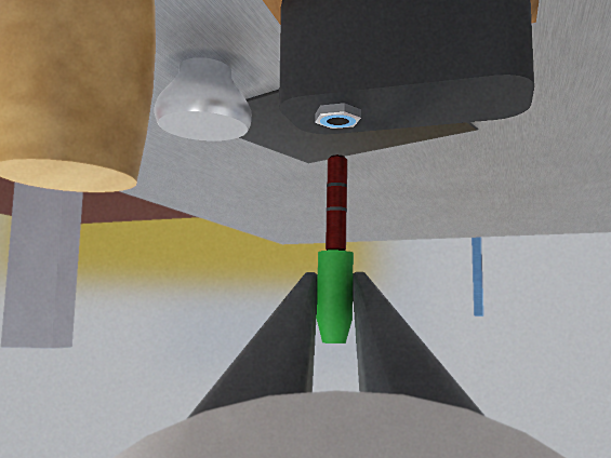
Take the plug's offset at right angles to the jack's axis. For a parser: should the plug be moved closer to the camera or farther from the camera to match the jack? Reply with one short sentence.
It should be moved closer to the camera.
